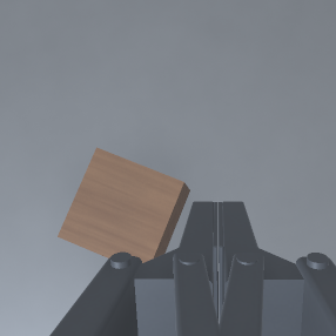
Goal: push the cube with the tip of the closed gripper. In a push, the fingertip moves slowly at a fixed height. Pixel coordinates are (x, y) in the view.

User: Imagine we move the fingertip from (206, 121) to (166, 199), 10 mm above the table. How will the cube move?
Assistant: It slides, and turns clockwise by about 40° (seen from above).
